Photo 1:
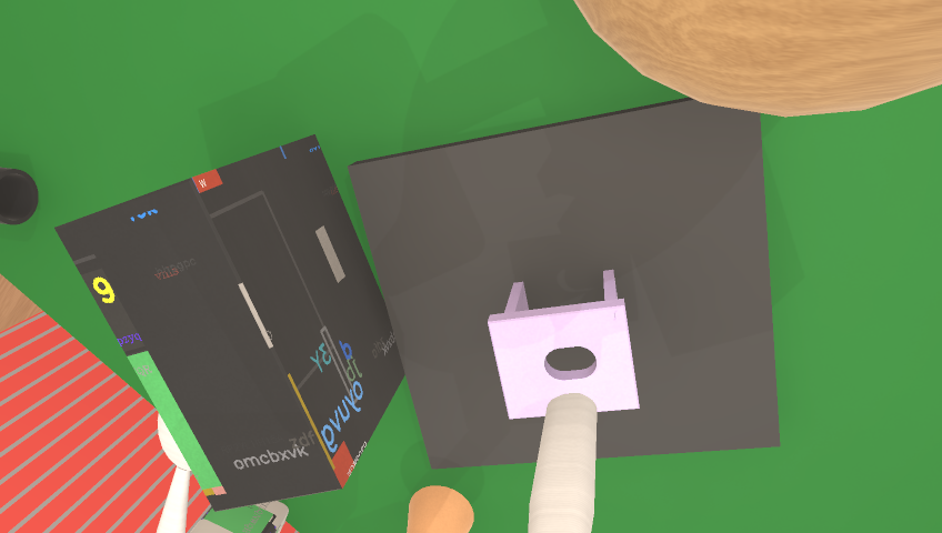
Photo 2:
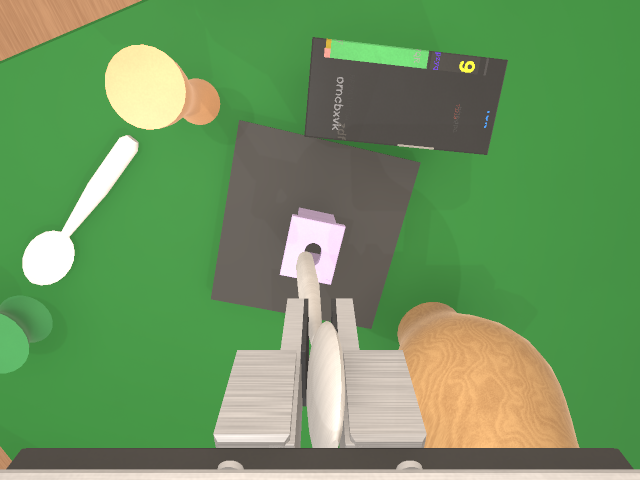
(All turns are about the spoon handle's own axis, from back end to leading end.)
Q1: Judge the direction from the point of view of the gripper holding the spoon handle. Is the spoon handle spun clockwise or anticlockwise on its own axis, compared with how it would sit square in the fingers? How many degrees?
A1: 14° clockwise

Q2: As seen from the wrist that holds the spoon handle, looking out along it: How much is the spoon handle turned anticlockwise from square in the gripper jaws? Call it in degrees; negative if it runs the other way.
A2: -14

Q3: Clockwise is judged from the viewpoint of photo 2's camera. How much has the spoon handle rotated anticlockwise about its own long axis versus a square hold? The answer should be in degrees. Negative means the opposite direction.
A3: -14

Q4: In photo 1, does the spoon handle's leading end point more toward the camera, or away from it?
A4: away
